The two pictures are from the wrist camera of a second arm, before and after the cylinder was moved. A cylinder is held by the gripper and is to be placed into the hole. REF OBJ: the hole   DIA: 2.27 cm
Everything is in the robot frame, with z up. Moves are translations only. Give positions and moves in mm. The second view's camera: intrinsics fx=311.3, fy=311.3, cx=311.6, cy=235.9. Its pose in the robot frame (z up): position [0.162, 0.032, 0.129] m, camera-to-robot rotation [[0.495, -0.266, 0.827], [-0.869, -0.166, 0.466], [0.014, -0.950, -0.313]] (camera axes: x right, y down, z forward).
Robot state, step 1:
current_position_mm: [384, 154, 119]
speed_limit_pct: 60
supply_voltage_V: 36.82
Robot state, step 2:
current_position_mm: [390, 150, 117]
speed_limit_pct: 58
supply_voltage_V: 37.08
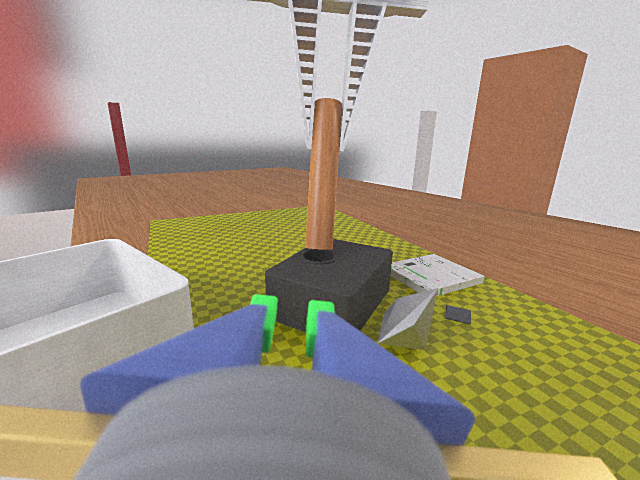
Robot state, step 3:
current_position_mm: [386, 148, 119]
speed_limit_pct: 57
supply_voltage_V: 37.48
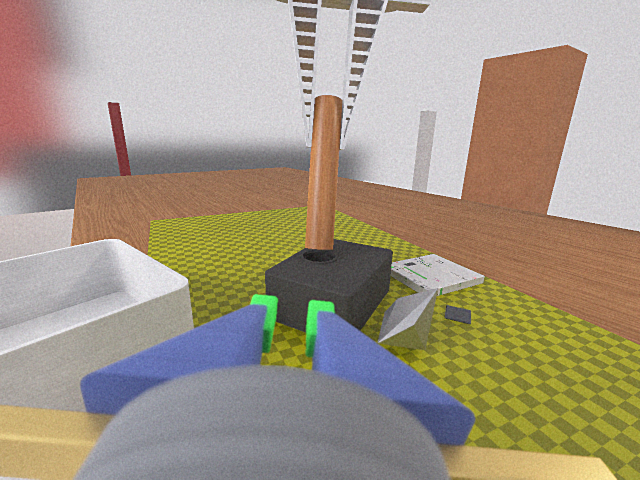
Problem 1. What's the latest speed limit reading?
57%
